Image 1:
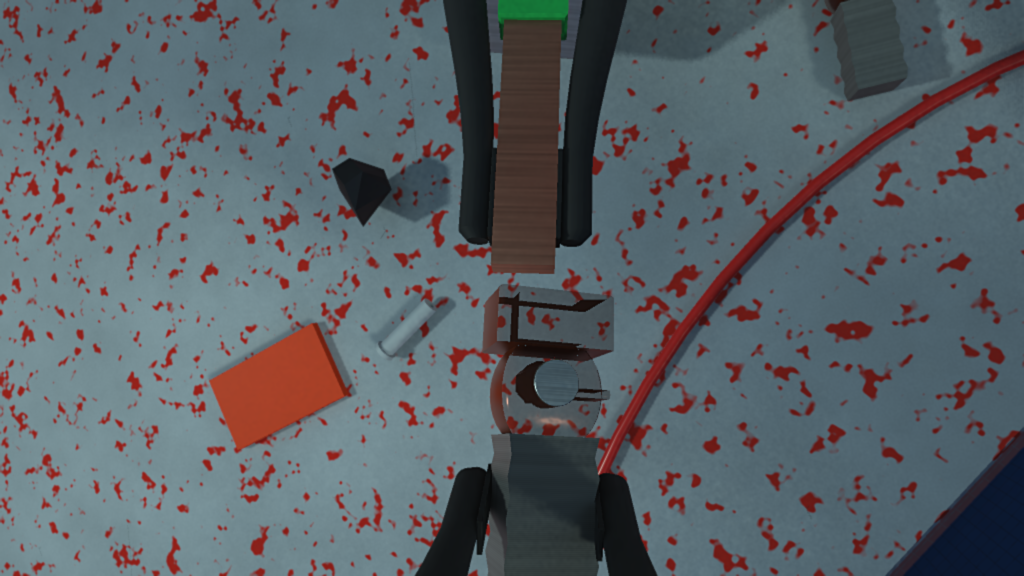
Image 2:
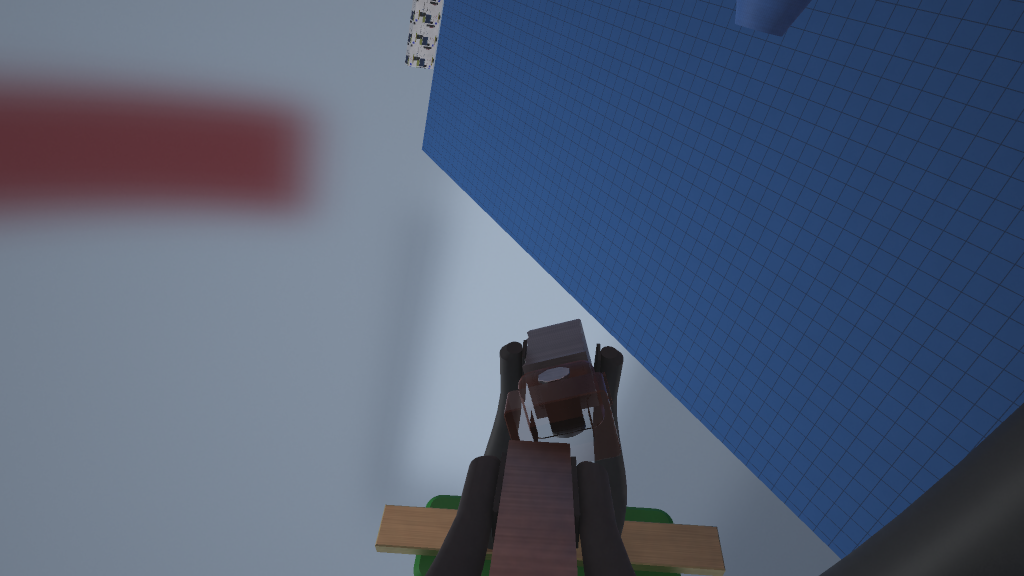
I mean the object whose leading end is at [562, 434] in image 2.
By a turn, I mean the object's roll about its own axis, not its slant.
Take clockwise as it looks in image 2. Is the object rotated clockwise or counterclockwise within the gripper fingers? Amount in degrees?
counterclockwise, 17 degrees

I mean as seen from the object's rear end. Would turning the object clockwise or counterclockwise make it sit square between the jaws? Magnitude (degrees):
counterclockwise, 17 degrees

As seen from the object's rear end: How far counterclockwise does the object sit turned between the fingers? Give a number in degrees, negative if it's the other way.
-17

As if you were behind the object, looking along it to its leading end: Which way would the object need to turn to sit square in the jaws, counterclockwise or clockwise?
counterclockwise
